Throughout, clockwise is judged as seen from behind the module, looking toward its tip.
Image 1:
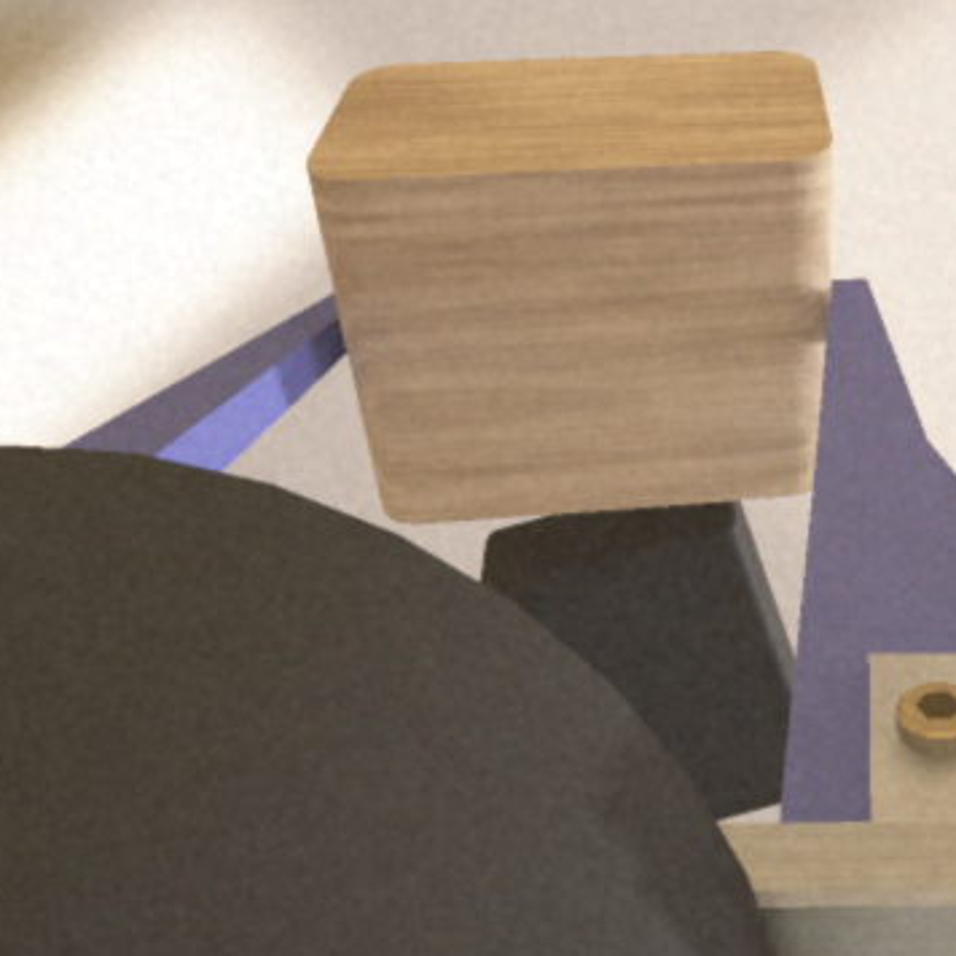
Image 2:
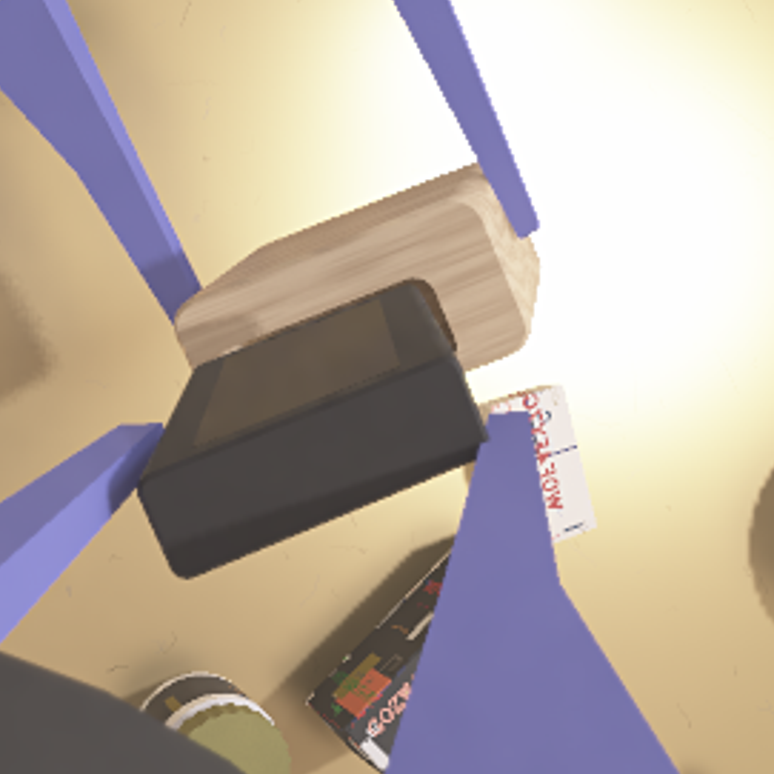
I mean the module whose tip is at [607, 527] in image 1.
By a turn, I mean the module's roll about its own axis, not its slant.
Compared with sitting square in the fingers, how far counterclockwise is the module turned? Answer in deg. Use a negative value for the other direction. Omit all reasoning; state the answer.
18.2

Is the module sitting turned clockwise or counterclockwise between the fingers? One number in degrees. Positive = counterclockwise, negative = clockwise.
18.2
